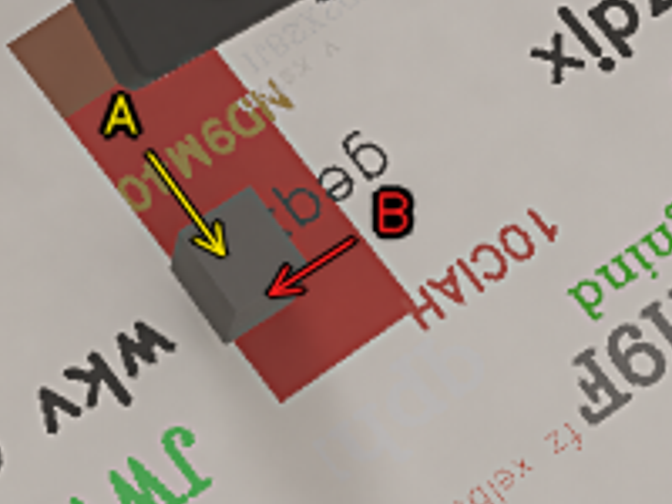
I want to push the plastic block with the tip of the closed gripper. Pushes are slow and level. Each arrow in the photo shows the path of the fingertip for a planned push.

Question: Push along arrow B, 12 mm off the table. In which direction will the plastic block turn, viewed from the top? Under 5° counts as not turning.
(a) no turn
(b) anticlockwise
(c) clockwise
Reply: c
